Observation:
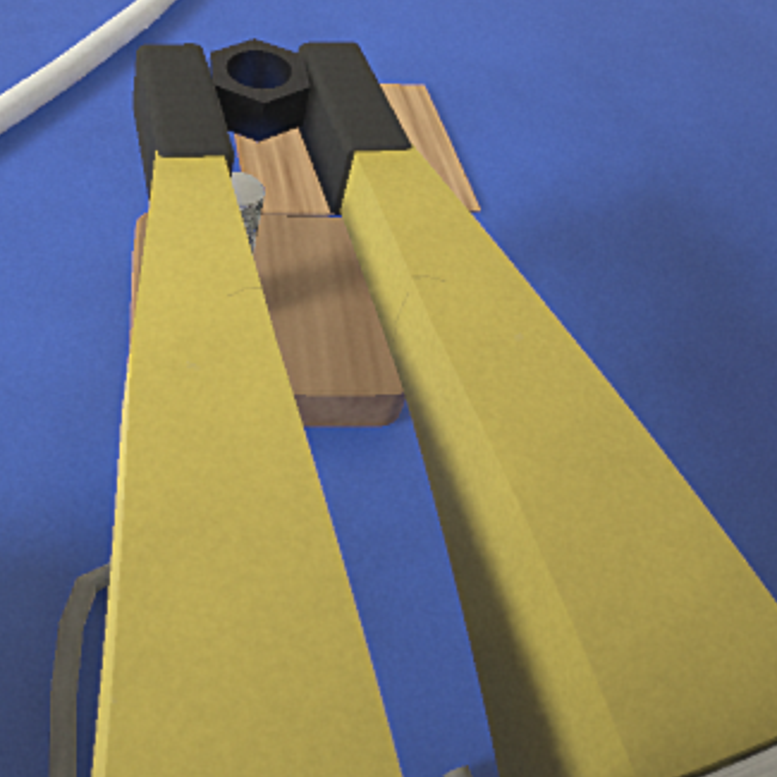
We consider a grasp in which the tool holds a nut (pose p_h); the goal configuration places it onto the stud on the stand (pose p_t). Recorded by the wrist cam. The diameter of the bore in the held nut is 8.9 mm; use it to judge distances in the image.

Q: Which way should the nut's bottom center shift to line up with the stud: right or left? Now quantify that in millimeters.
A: 0.4 mm left
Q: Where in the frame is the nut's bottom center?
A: (254,109)
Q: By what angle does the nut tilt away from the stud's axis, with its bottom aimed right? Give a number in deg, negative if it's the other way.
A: 1
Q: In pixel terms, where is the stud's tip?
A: (238,187)
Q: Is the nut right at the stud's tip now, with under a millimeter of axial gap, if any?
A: No
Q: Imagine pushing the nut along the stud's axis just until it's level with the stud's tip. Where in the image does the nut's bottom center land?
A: (242,181)
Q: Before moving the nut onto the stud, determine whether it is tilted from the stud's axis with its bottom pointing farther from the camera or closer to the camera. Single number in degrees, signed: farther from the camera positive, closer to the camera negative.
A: 2
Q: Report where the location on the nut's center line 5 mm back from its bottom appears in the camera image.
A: (257,80)
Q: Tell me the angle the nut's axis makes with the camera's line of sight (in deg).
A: 53
